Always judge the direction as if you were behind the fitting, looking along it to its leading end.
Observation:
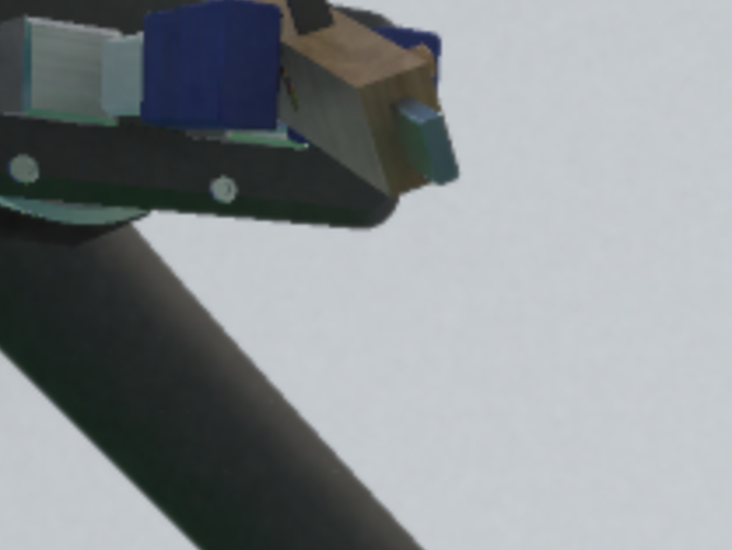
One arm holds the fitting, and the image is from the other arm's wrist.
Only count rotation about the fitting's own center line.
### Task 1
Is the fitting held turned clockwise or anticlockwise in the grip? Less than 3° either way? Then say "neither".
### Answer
Clockwise
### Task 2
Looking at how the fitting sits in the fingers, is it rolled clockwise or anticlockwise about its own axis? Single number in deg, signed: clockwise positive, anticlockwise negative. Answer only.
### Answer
26
